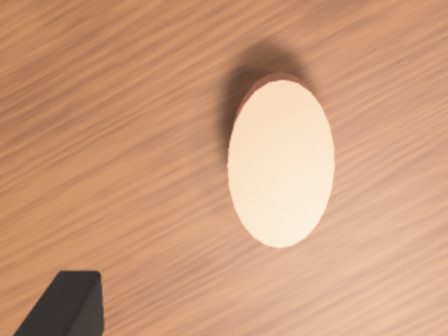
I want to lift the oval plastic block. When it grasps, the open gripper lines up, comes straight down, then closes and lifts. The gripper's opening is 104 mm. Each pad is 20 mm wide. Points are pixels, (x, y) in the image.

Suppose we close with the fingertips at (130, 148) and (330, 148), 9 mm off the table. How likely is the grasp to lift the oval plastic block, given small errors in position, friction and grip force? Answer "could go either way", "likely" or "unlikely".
could go either way
